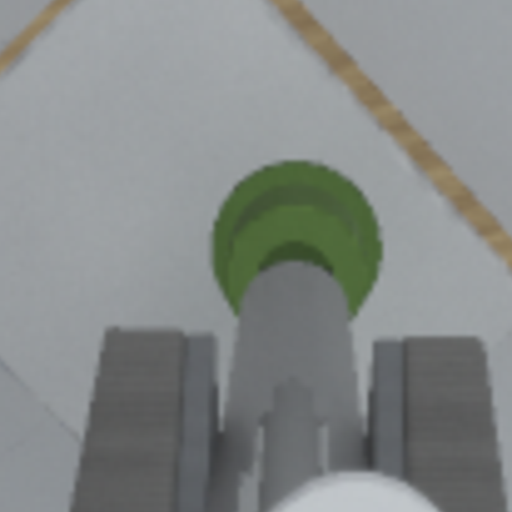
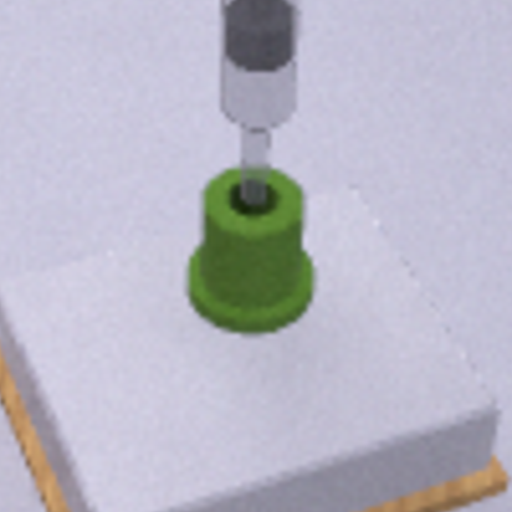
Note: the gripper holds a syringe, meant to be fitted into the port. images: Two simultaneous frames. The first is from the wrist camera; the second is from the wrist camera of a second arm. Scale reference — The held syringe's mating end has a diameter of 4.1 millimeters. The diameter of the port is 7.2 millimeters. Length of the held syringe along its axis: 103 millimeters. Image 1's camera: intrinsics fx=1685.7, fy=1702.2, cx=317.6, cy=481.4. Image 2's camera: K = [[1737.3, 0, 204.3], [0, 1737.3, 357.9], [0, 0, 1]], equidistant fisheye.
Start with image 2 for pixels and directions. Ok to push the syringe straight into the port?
Yes. It's lined up and straight, so slide it straight in.
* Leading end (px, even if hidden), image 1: (295, 278)
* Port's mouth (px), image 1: (295, 278)
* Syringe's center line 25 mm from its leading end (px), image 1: (294, 339)
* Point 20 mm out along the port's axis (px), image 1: (294, 325)
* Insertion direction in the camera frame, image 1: [-0.01, -0.31, 0.95]
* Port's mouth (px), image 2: (253, 198)
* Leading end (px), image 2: (253, 197)
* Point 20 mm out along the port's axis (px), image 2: (257, 83)
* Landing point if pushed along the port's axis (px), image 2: (253, 198)
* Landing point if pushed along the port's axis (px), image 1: (295, 278)
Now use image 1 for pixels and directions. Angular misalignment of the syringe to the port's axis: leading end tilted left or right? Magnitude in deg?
0°
